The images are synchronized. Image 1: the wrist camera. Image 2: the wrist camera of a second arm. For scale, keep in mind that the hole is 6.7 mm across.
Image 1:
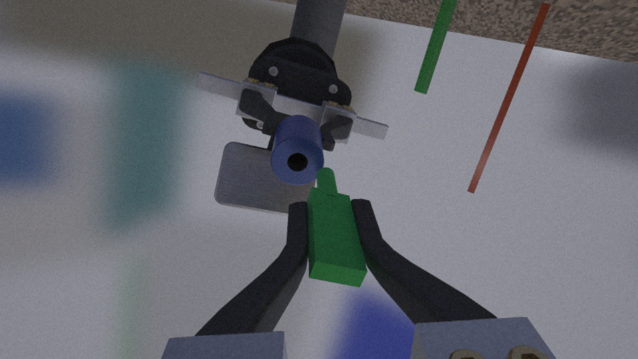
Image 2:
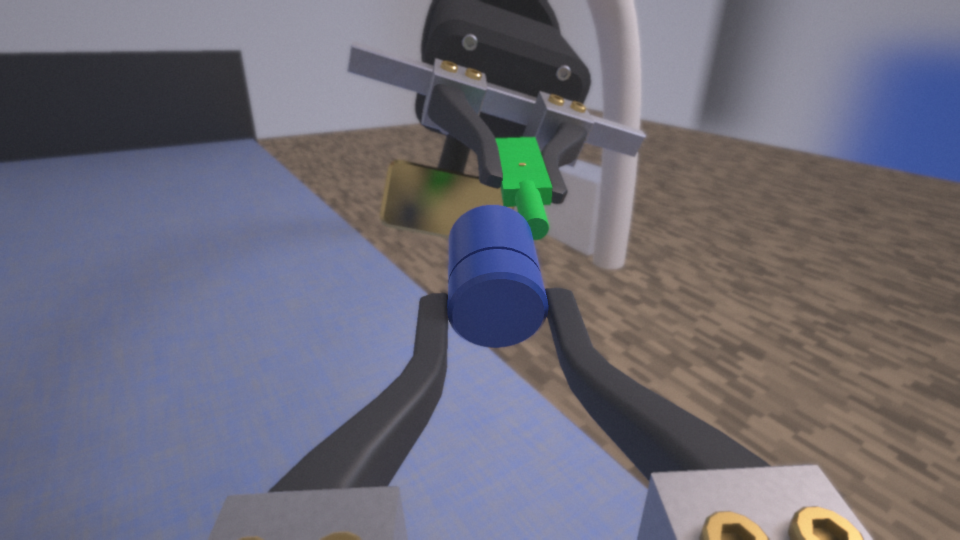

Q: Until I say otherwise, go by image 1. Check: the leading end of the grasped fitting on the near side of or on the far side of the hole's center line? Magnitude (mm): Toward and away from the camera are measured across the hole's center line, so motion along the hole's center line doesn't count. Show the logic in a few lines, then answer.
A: Tip at (325,174), hole at (297,162)
Gap along the axis ≈ 1.9 mm
Pushed straight in, it lands at (324,172)
Its miss has a component of 11.4 px to the far side
Scale that way ≈ 2.66 px/mm
Offset = 11.4 / 2.66 = 4.3 mm
Final answer: 4.3 mm to the far side
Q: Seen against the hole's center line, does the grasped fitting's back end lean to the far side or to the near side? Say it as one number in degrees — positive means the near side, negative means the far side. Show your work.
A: Tip at (325,174)
30 mm back along its center line: (332,229)
If it were straight, that would be at (332,229)
The difference has a component of 0.0 px to the far side
At about 3.14 px/mm, that's 0.0 / 3.14 = 0.0 mm
Its back end leans asin(0.0 / 30) = 0° that way
Final answer: 0
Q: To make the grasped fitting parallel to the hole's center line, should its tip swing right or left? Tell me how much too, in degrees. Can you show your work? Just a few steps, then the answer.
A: Tip at (325,174)
30 mm back along its center line: (332,229)
If it were straight, that would be at (332,229)
The difference has a component of 0.0 px left
At about 3.91 px/mm, that's 0.0 / 3.91 = 0.0 mm
Its back end leans asin(0.0 / 30) = 0° that way
Final answer: 0°
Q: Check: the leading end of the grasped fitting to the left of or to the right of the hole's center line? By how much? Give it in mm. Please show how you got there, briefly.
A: Tip at (325,174), hole at (297,162)
Gap along the axis ≈ 1.9 mm
Pushed straight in, it lands at (324,172)
Its miss has a component of 27.0 px right
Scale that way ≈ 2.97 px/mm
Offset = 27.0 / 2.97 = 9.1 mm
Final answer: 9.1 mm right
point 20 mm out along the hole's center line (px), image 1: (296,193)
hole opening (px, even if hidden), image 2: (490,240)
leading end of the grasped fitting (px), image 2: (535,229)
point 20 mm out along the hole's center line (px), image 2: (485,196)
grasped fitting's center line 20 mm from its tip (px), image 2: (525,186)
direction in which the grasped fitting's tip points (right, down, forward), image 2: [0.04, 0.60, -0.80]
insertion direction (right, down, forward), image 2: [0.04, 0.60, -0.80]
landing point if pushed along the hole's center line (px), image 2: (536,234)
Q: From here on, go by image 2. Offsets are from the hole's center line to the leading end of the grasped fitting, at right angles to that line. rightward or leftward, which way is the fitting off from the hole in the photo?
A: rightward
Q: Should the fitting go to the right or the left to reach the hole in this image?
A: The left
